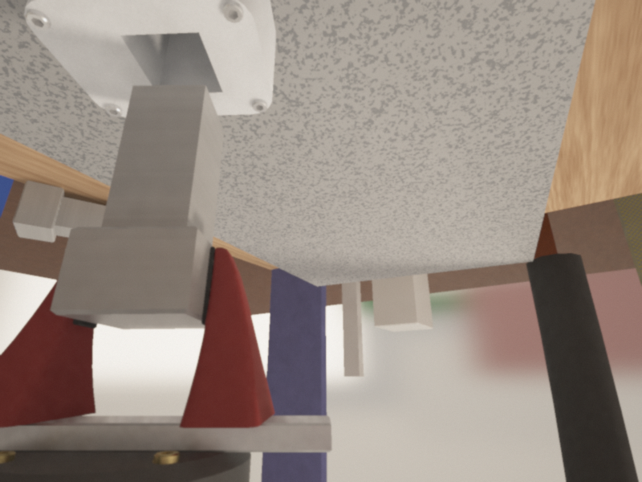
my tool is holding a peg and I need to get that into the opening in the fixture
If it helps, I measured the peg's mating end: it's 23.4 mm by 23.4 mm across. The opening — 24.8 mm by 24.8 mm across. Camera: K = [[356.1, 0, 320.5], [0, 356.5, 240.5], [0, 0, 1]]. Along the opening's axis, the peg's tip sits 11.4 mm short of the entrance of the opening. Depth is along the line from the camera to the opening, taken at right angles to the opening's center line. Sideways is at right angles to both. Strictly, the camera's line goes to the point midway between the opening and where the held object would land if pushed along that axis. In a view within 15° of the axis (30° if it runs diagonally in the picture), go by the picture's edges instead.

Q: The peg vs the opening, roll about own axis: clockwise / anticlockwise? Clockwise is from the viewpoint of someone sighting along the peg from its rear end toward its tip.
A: Clockwise

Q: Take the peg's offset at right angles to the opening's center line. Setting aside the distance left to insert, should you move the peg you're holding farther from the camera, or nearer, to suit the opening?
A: Nearer

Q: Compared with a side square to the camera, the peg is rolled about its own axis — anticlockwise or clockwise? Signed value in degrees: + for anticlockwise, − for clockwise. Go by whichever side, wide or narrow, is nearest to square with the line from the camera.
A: 25

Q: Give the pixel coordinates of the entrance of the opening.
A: [176, 66]

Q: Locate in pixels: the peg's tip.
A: [182, 110]

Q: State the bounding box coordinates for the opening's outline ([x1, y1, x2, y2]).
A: [120, 32, 223, 94]

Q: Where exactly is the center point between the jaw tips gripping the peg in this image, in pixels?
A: [159, 251]

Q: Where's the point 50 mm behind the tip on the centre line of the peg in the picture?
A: [161, 243]

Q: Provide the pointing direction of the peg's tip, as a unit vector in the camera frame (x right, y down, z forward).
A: [-0.01, -0.94, 0.35]

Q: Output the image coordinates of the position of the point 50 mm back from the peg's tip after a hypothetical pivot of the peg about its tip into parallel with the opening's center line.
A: [159, 243]

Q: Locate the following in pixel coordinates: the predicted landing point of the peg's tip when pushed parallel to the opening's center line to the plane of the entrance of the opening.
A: [186, 85]
